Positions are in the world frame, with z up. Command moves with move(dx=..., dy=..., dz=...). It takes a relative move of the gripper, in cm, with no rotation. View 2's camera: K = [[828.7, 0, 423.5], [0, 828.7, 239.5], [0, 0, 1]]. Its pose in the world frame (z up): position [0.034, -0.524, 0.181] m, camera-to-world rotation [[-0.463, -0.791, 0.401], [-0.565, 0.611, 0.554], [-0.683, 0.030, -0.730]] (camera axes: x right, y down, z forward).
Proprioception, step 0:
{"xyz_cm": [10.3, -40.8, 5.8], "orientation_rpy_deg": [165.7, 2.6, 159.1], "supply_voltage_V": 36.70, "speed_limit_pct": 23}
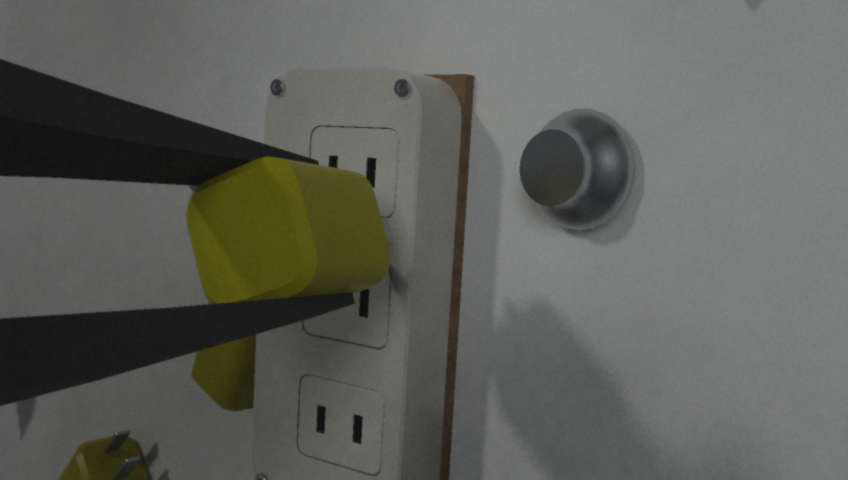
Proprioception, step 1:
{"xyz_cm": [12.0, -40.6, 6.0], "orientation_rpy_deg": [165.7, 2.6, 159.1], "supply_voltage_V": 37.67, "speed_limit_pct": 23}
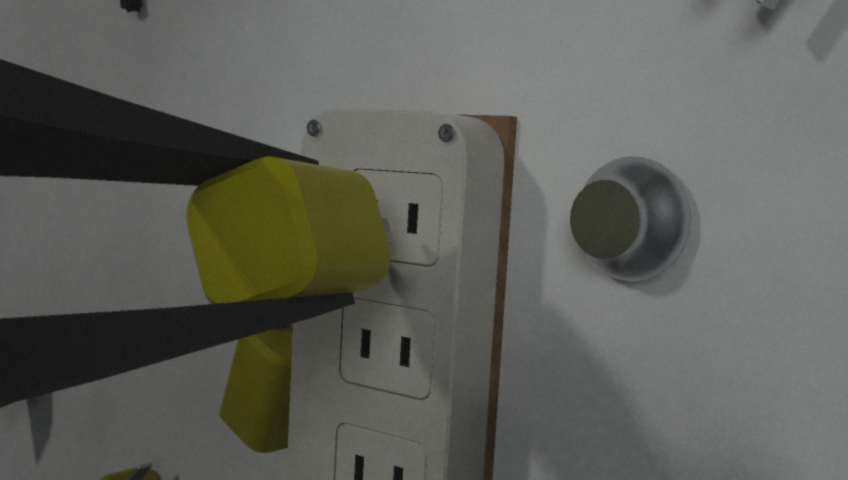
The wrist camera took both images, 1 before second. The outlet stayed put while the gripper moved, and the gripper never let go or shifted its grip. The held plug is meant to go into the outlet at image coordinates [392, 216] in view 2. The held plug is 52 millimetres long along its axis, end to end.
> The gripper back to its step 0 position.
move(dx=-1.7, dy=-0.2, dz=-0.2)

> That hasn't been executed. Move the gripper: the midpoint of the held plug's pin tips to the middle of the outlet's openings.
move(dx=0.5, dy=-0.2, dz=-1.0)
